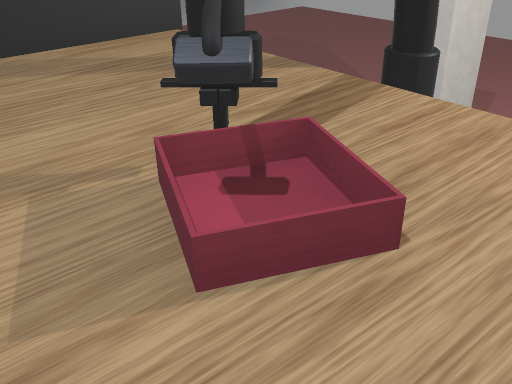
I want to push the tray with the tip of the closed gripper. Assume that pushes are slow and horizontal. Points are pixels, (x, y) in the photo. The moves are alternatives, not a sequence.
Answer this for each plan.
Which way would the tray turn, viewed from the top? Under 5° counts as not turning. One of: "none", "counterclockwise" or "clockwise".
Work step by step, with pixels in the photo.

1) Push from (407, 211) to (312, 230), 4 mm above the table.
Center of mass: (264, 196)
Looking along the push, its line passes 47 mm left of the center of mass.
Pushing on the left turns it clockwise.
Answer: clockwise

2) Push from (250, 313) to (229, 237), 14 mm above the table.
Center of mass: (264, 196)
Looking along the push, its line passes 38 mm left of the center of mass.
Pushing on the left turns it clockwise.
Answer: clockwise

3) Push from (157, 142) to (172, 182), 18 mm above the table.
Center of mass: (264, 196)
Looking along the push, its line passes 69 mm right of the center of mass.
Pushing on the right turns it counterclockwise.
Answer: counterclockwise

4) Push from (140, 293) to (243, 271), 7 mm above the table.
Center of mass: (264, 196)
Looking along the push, its line passes 83 mm right of the center of mass.
Pushing on the right turns it counterclockwise.
Answer: counterclockwise

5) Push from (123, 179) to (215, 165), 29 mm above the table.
Center of mass: (264, 196)
Looking along the push, its line passes 41 mm left of the center of mass.
Pushing on the left turns it clockwise.
Answer: clockwise

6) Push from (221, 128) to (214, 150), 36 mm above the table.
Center of mass: (264, 196)
Looking along the push, its line passes 46 mm right of the center of mass.
Pushing on the right turns it counterclockwise.
Answer: counterclockwise
